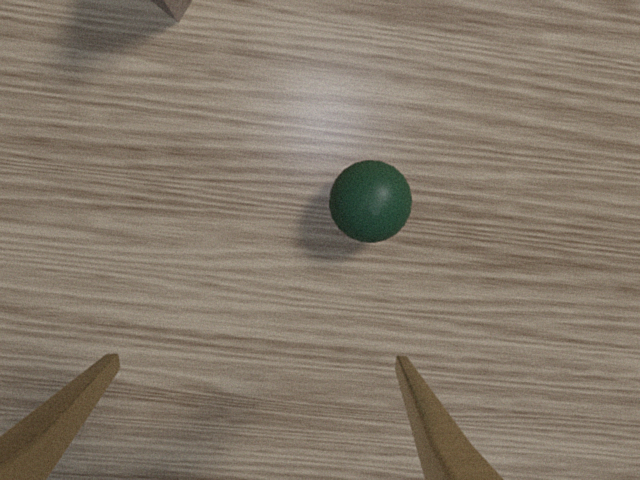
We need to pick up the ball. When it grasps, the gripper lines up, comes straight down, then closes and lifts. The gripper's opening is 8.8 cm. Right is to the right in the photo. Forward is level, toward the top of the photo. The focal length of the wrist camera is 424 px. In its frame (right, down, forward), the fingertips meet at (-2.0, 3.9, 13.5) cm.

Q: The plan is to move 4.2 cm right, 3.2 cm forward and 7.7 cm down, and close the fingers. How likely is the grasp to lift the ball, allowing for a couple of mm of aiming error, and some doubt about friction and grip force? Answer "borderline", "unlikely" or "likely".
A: likely

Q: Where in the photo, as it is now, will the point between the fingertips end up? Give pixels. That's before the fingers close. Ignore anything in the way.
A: (365, 208)
